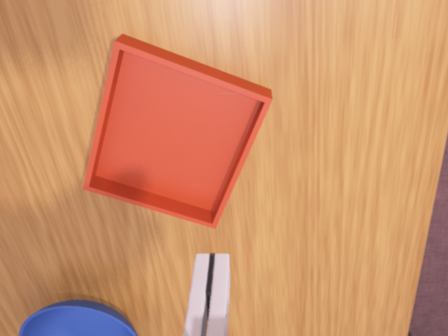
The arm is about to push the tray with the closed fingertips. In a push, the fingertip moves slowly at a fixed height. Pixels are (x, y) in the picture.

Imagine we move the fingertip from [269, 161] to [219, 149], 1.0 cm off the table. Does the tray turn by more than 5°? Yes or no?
No
